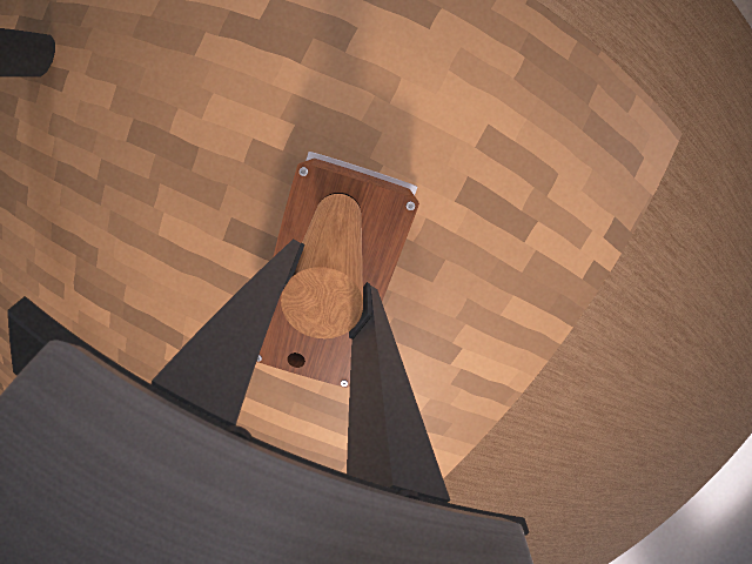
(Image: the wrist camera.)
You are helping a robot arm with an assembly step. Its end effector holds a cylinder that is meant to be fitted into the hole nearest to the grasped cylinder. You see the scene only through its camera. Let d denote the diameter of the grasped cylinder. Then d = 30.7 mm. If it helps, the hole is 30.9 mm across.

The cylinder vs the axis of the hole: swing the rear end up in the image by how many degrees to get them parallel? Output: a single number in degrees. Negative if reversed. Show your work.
Tip at (338, 216)
50 mm back along its center line: (333, 242)
If it were straight, that would be at (329, 236)
The difference has a component of 5.8 px down in the image
At about 1.8 px/mm, that's 5.8 / 1.8 = 3.2 mm
Its rear end leans asin(3.2 / 50) = 4° that way, so its tip points up in the image
So: 4

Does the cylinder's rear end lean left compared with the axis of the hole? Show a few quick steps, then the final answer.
Tip at (338, 216)
50 mm back along its center line: (333, 242)
If it were straight, that would be at (329, 236)
The difference has a component of 3.1 px right
At about 1.86 px/mm, that's 3.1 / 1.86 = 1.7 mm
Its rear end leans asin(1.7 / 50) = 2° that way, so its tip points left
So: No

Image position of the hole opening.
(338, 214)

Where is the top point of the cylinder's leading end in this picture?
(337, 193)

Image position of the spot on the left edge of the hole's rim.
(316, 214)

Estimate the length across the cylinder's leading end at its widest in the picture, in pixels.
46

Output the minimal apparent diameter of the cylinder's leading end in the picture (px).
44

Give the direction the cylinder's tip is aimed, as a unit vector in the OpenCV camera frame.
[-0.04, -0.45, 0.89]

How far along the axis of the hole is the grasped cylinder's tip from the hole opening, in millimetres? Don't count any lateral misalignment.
Unclear from nearly end-on: probably 0 to 26 mm. A side view would settle it.

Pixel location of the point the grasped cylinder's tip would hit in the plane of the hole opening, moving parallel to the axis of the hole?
(339, 213)

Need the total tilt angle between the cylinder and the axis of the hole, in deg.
4
